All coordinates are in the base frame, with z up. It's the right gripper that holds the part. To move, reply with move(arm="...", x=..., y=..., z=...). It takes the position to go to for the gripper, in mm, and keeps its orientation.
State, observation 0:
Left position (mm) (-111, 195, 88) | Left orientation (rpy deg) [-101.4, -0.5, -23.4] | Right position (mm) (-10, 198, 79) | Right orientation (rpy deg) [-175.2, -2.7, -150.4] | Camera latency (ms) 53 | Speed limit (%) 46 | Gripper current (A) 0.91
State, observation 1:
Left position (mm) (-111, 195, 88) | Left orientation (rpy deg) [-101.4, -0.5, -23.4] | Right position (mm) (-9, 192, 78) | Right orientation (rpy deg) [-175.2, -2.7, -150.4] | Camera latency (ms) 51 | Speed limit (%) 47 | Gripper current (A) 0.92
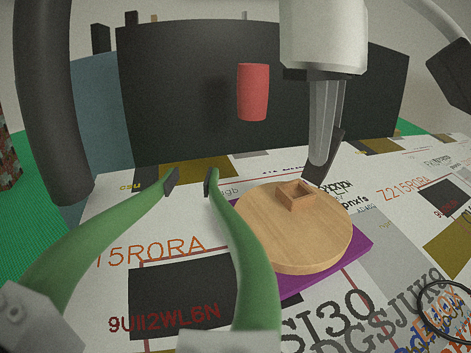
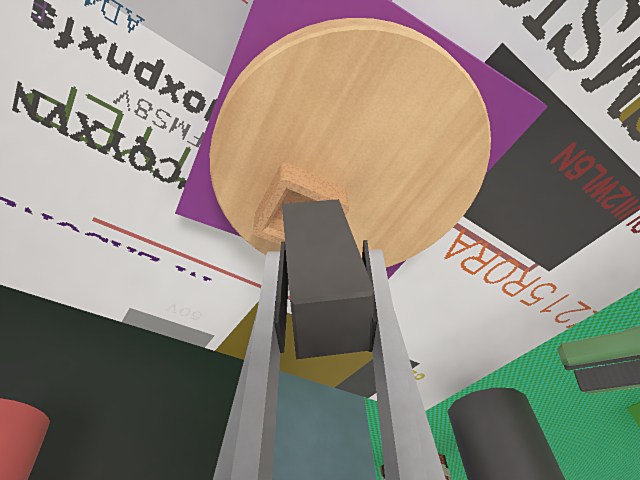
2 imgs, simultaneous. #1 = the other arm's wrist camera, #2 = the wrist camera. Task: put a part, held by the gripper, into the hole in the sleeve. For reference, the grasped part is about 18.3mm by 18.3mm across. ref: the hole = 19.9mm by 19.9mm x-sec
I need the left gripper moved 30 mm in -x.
move(arm="left", x=-141, y=195, z=88)
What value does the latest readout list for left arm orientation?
[-101.4, -0.5, -23.4]
